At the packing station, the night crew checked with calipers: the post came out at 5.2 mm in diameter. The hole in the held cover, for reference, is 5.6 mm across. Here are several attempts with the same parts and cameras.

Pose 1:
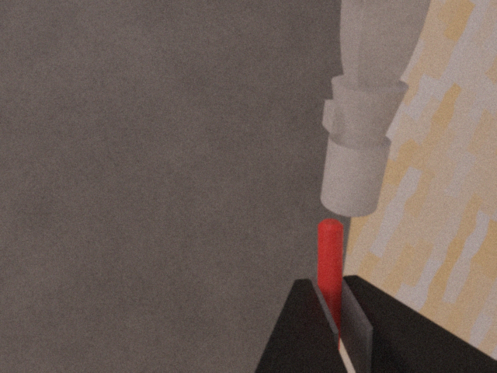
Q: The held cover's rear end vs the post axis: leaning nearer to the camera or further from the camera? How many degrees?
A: 10 degrees nearer
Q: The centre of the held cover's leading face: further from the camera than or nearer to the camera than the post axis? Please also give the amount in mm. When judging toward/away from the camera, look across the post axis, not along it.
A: 3 mm further
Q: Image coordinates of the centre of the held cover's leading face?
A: (348, 202)
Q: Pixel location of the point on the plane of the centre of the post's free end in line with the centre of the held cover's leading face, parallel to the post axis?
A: (347, 216)
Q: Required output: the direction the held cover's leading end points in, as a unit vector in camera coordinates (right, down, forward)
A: [-0.02, 0.87, 0.49]

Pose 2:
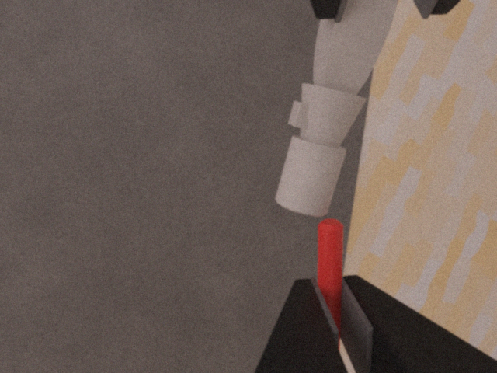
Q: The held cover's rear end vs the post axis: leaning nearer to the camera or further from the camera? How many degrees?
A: 7 degrees further
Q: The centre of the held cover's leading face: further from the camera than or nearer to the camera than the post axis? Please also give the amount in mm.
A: 4 mm further
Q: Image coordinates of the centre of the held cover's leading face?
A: (300, 206)
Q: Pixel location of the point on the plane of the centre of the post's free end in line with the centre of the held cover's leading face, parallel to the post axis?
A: (300, 214)
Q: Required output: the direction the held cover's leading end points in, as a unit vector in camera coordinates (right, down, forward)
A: [-0.24, 0.94, 0.24]
